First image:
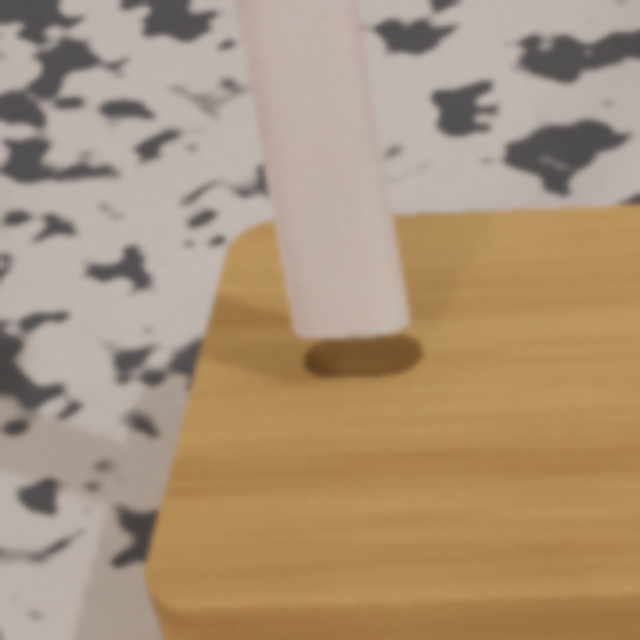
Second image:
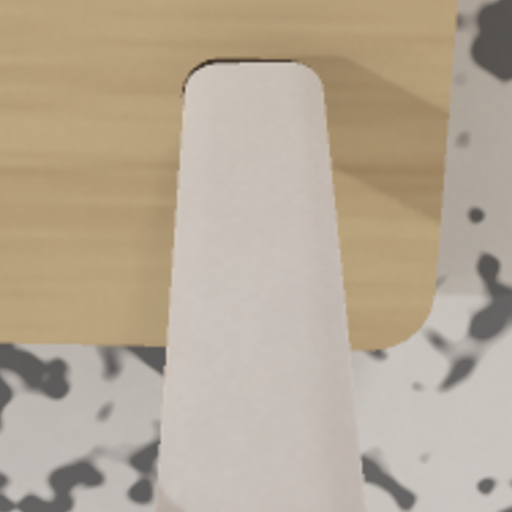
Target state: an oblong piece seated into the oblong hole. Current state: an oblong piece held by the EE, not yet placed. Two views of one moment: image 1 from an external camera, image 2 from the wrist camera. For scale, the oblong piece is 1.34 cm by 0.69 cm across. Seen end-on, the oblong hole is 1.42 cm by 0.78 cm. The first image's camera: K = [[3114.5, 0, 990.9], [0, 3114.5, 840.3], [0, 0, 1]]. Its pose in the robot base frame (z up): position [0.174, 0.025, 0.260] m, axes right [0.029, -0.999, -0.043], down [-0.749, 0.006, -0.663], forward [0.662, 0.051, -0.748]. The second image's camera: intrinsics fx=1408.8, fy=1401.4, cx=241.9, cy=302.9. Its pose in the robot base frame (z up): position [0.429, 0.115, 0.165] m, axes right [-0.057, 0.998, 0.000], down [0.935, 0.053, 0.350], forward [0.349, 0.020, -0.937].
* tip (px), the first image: [352, 324]
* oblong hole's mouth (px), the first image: [363, 356]
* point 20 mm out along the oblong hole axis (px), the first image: [329, 218]
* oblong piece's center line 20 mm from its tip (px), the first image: [323, 160]
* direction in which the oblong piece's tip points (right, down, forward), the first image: [0.05, 0.84, 0.54]
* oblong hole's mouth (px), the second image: [252, 97]
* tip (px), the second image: [253, 95]
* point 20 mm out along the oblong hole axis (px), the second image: [254, 145]
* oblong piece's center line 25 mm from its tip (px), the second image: [256, 237]
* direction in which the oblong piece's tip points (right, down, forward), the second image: [0.00, -0.59, 0.81]
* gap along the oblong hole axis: 5.9 mm
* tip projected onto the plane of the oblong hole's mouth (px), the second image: [253, 83]
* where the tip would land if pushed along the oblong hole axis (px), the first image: [361, 363]
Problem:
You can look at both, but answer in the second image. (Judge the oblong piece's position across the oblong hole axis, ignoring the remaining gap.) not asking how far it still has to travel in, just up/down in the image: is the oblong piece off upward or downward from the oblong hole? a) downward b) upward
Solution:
b
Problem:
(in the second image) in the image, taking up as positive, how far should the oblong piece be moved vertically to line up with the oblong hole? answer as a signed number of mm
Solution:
-1.4 mm
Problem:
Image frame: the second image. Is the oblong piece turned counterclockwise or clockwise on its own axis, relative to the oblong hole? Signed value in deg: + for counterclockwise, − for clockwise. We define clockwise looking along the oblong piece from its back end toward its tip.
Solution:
3
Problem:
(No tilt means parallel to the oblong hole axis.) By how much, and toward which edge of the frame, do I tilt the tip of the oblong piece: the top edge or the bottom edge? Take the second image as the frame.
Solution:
15° toward the bottom edge
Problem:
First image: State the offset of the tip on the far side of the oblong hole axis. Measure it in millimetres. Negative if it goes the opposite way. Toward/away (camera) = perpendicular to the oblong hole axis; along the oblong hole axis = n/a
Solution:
-1.4
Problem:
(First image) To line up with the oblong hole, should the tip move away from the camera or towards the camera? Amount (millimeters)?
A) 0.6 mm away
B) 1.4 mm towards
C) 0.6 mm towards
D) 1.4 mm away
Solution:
D
